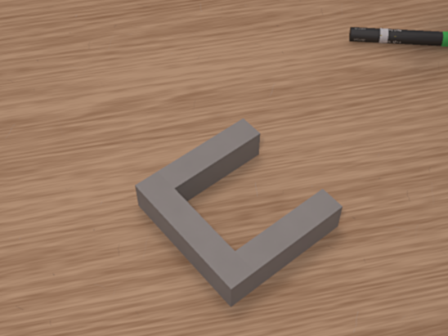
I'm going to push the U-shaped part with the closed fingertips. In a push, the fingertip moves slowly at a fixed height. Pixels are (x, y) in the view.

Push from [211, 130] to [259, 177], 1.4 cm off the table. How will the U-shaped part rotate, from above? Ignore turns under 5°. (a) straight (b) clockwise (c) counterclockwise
b
